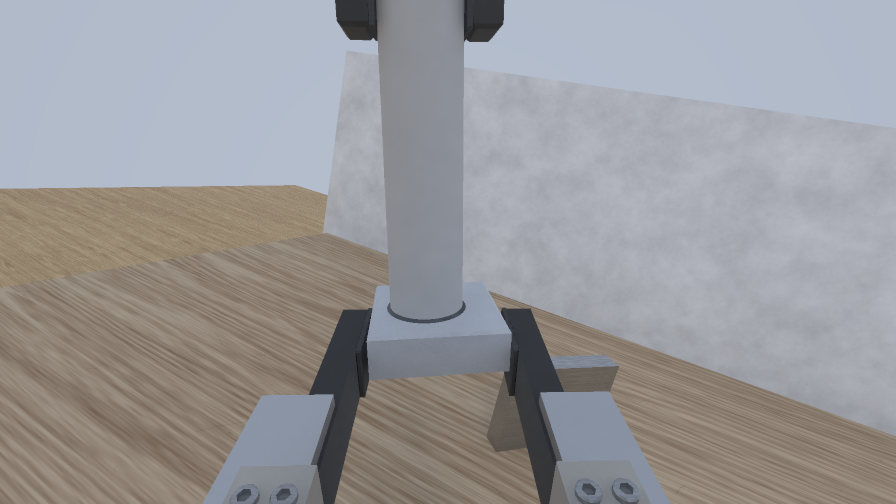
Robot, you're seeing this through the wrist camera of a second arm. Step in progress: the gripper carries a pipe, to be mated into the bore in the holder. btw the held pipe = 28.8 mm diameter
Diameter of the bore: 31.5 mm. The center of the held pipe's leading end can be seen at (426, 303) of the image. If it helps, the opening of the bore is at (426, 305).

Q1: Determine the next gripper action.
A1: It's lined up and straight, so guide it straight in.
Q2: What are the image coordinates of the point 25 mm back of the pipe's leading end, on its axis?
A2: (425, 243)
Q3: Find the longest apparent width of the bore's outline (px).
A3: 79
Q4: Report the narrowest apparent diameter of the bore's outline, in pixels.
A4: 32
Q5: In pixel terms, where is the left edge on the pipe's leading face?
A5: (390, 304)
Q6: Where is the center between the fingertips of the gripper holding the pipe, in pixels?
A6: (420, 34)
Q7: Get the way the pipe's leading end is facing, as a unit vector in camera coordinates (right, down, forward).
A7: [0.00, 0.96, 0.28]
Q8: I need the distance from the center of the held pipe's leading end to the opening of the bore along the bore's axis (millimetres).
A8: 1
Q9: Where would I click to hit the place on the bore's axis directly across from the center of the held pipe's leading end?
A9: (426, 303)
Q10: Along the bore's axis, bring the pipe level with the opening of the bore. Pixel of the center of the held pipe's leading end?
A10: (426, 305)
